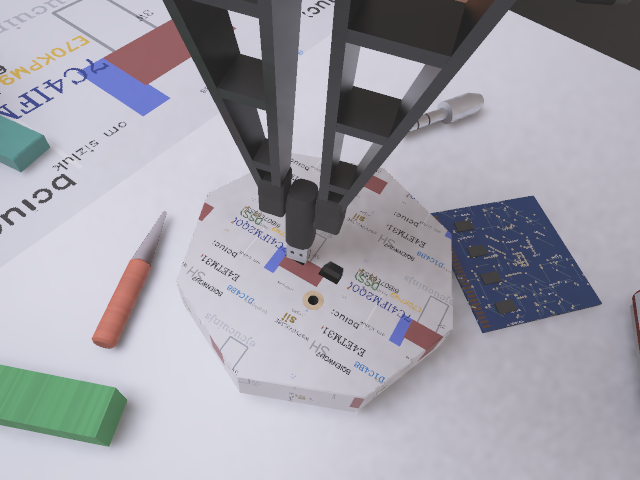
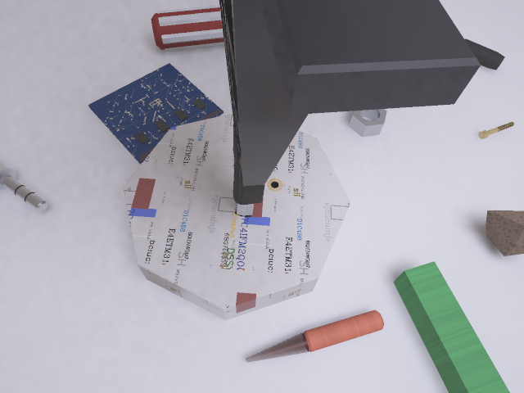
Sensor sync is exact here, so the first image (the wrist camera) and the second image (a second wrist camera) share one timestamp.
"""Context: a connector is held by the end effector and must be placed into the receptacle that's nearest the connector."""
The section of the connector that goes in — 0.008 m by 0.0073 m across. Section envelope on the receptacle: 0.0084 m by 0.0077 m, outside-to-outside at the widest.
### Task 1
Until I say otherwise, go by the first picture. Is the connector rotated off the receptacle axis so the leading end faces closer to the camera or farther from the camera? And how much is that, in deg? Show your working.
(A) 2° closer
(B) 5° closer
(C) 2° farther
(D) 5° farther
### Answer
If it were straight, the connector would be seen about 31° from end-on
It's seen about 29° from end-on
Its upper end leans 31 - 29 = 2° closer to the camera, so its leading end points farther from the camera
Answer: C
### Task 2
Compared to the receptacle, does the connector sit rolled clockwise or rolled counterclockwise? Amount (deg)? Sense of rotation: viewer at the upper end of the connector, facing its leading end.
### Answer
counterclockwise, 12°
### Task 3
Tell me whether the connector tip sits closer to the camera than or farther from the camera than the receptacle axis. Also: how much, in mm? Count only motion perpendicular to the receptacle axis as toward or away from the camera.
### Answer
0.0 mm
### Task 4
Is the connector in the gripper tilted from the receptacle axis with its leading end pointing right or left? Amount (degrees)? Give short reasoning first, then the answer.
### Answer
Leading end at (299, 252)
30 mm back along its center line: (302, 210)
If it were straight, that would be at (304, 206)
The difference has a component of 1.6 px left
At about 2.97 px/mm, that's 1.6 / 2.97 = 0.5 mm
Its upper end leans asin(0.5 / 30) = 1° that way, so its leading end points right
Answer: right, 1°
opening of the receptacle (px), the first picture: (299, 253)
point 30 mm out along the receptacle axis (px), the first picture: (304, 207)
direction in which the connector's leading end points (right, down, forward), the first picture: [-0.07, 0.51, 0.86]
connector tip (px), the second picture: (243, 208)
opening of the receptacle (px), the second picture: (243, 208)
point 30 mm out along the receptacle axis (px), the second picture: (243, 172)
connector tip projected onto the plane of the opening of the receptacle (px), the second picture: (243, 208)
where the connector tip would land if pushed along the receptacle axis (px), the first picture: (299, 253)
